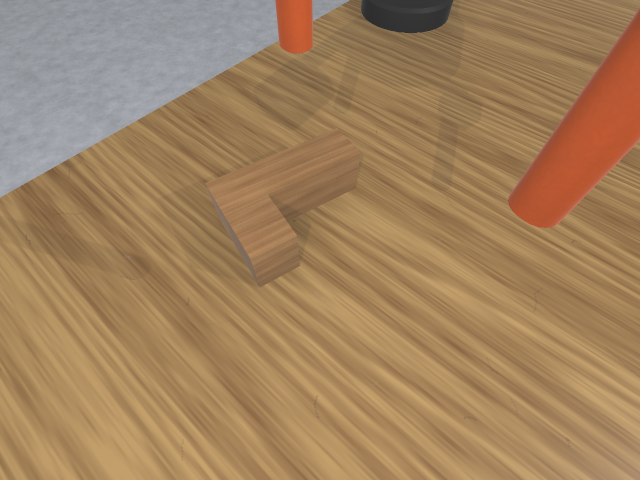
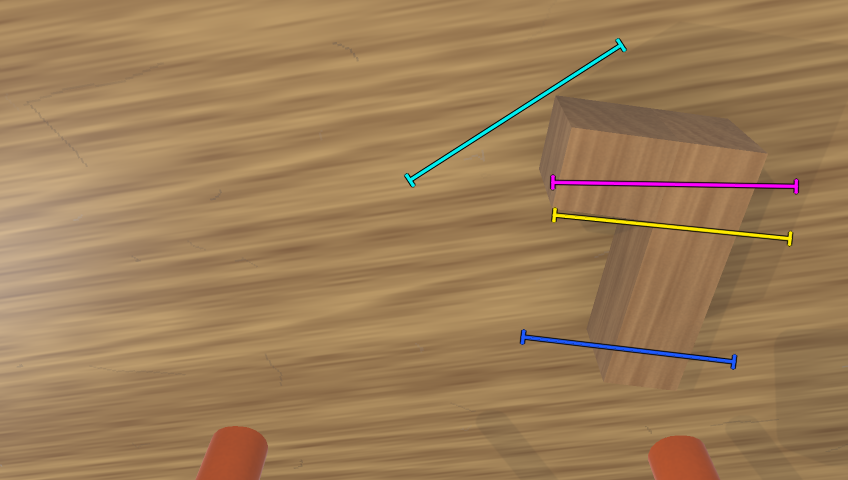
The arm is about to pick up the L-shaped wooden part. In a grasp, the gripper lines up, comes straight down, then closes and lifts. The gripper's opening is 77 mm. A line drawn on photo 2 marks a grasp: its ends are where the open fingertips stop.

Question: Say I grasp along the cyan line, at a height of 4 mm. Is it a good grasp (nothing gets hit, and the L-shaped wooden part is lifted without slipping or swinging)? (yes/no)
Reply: no
